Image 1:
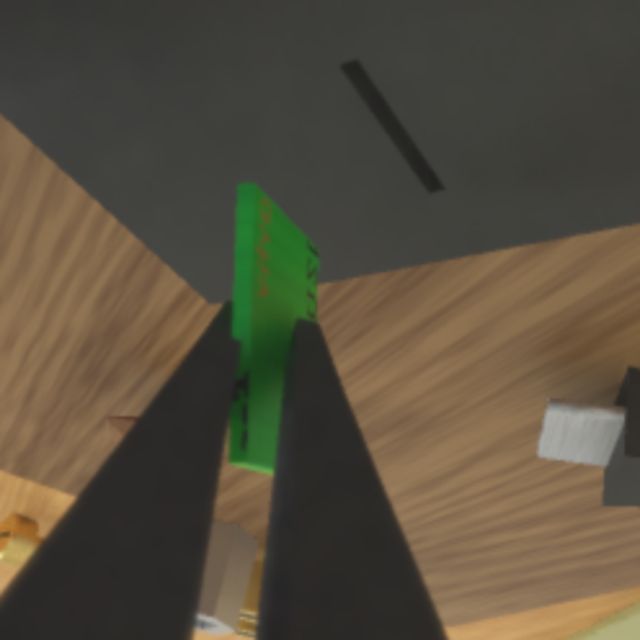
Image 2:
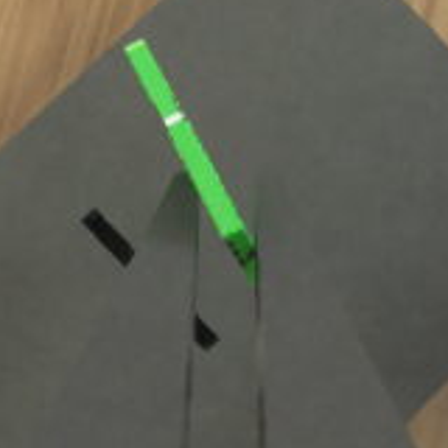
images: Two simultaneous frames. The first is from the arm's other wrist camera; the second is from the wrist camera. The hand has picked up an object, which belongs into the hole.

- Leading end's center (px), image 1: (281, 218)
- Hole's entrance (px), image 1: (395, 131)
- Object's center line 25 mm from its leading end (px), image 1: (277, 415)
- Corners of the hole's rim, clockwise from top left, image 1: (338, 65), (357, 59), (446, 189), (428, 193)
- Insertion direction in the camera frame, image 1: [0.20, -0.85, 0.49]
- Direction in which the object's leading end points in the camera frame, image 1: [0.01, -0.98, 0.21]
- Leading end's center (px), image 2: (238, 232)
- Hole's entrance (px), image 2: (150, 279)
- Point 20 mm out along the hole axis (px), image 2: (148, 276)
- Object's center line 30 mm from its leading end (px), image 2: (185, 141)
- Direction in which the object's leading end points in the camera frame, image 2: [0.19, 0.38, 0.91]
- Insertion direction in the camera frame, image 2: [-0.05, 0.13, 0.99]
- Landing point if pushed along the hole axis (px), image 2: (231, 238)
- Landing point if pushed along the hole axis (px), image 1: (306, 134)

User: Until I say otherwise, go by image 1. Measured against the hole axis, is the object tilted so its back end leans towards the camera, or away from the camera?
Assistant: Away

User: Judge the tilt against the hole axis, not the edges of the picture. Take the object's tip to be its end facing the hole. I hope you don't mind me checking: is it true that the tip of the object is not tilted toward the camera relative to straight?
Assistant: No

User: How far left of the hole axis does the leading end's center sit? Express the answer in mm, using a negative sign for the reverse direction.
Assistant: 11.3

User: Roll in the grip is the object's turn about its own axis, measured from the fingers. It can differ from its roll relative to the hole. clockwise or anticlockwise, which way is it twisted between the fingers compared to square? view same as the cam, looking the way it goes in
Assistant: anticlockwise

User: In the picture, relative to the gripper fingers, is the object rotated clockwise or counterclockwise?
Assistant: It's rotated counterclockwise.

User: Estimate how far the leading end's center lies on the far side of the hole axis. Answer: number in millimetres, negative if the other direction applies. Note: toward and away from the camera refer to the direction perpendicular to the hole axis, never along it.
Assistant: 4.9

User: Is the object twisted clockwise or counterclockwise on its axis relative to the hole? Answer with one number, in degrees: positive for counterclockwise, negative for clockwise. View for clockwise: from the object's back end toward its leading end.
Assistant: -17

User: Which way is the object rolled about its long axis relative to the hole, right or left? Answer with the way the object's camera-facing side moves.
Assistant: Right

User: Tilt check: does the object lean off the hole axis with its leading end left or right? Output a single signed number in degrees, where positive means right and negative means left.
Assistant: -13

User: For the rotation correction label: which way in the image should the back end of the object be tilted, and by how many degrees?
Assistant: Left, 13°
